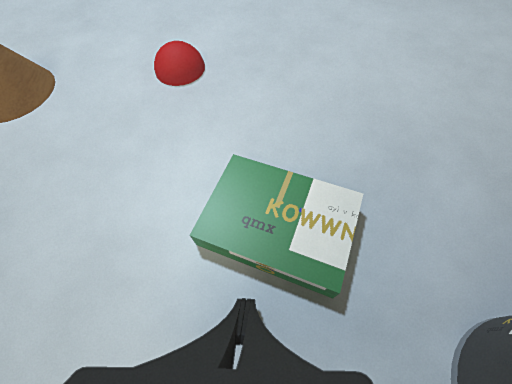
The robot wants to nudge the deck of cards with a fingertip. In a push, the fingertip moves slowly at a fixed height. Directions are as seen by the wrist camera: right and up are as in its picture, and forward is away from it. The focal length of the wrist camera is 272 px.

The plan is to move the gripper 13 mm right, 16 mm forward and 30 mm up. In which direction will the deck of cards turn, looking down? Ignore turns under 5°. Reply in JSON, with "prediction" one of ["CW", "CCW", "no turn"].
{"prediction": "no turn"}

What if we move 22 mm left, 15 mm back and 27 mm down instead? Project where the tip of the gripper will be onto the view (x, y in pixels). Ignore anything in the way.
(196, 377)
